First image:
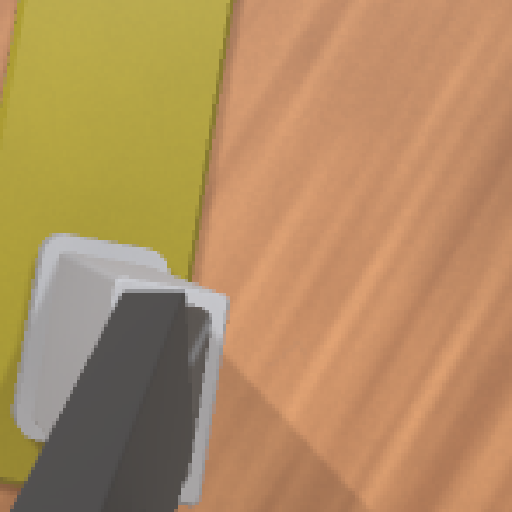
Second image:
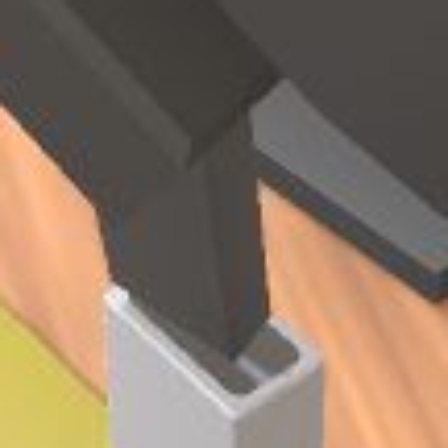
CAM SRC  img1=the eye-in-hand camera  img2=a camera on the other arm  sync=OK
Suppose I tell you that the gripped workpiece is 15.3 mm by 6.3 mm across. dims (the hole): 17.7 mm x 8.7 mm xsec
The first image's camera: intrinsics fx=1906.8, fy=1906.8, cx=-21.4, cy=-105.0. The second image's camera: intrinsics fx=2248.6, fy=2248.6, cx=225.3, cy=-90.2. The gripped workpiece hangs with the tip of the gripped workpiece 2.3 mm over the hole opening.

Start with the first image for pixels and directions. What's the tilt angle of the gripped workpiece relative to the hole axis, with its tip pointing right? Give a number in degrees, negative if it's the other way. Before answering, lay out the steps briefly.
Tip at (158, 367)
30 mm back along its center line: (121, 465)
If it were straight, that would be at (222, 409)
The difference has a component of 97.9 px left
At about 11.98 px/mm, that's 97.9 / 11.98 = 8.2 mm
Its rear end leans asin(8.2 / 30) = 16° that way, so its tip points right
Final answer: 16
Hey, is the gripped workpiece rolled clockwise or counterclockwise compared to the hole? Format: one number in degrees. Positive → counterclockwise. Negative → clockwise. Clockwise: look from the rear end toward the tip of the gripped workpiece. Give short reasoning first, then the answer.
Across its tip, its midline runs from (126, 367) to (190, 367)
Matched to the hole, that would run from (126, 360) to (189, 374)
So it's rolled about 13° counterclockwise
Final answer: 13
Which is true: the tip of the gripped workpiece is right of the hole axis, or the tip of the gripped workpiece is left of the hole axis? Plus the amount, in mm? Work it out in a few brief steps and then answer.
Tip at (158, 367), hole at (157, 391)
Gap along the axis ≈ 2.3 mm
Pushed straight in, it lands at (154, 364)
Its miss has a component of 3.6 px left
Scale that way ≈ 9.98 px/mm
Offset = 3.6 / 9.98 = 0.4 mm
Final answer: Left, 0.4 mm
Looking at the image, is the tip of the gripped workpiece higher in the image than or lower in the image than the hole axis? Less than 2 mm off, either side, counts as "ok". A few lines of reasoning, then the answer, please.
Tip at (158, 367), hole at (157, 391)
Gap along the axis ≈ 2.3 mm
Pushed straight in, it lands at (154, 364)
Its miss has a component of 26.9 px up in the image
Scale that way ≈ 10.34 px/mm
Offset = 26.9 / 10.34 = 2.6 mm
Final answer: Higher
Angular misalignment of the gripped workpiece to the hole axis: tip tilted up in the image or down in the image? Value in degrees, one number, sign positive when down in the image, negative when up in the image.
-9
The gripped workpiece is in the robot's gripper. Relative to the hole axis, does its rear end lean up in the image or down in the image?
Down
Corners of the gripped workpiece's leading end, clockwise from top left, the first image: (121, 290), (185, 289), (194, 444), (131, 444)
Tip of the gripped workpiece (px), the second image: (190, 298)
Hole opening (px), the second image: (213, 325)
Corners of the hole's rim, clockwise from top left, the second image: (122, 295), (190, 254), (307, 356), (237, 401)
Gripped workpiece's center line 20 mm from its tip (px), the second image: (174, 199)
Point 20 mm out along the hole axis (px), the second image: (212, 174)
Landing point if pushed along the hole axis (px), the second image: (190, 314)
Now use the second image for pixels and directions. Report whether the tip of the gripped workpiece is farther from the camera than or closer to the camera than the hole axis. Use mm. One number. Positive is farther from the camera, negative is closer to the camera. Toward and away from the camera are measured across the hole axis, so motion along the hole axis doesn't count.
1.4
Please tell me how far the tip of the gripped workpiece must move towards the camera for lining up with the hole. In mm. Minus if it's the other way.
1.4
